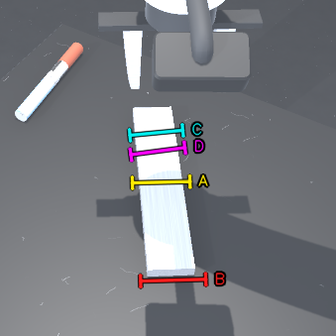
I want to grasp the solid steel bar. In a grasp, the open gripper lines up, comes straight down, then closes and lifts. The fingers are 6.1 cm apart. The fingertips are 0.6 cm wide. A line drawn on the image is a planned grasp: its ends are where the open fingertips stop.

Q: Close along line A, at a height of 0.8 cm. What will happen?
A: It's held firmly, and lifts cleanly.
